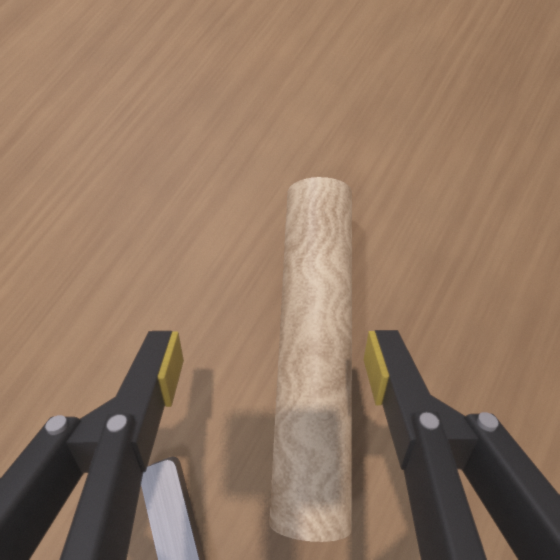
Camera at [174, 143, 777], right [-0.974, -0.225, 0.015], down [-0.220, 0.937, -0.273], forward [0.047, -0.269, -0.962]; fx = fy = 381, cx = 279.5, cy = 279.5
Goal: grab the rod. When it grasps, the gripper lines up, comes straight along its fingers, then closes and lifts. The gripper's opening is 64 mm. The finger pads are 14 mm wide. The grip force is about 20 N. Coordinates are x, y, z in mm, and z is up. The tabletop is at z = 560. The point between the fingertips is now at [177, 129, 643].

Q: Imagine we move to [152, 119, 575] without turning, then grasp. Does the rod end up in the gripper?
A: Yes
